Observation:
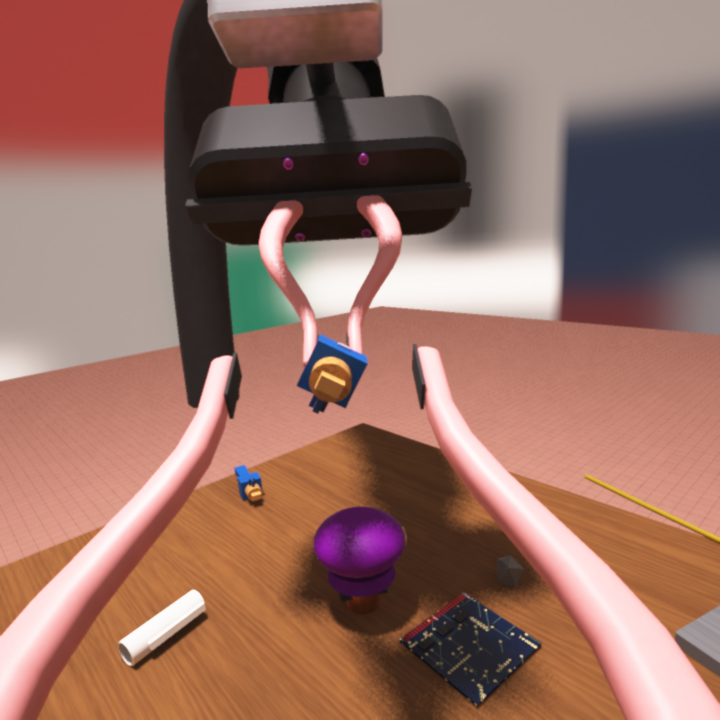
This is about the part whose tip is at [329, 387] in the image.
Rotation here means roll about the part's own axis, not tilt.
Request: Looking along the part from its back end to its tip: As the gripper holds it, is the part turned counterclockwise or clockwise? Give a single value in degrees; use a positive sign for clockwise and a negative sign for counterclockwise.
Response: -29
